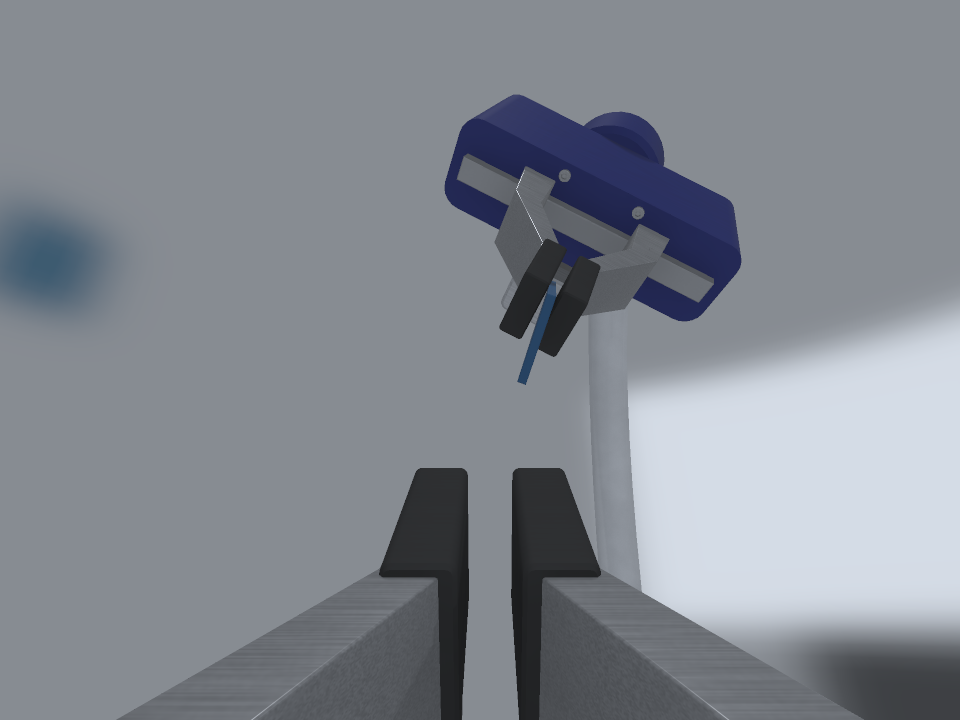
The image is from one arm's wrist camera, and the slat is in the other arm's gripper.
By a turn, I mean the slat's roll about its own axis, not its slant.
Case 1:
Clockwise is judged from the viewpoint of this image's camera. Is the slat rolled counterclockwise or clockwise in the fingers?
Counterclockwise

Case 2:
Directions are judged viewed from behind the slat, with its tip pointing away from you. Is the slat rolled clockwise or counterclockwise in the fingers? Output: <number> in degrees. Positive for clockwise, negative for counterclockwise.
9.0
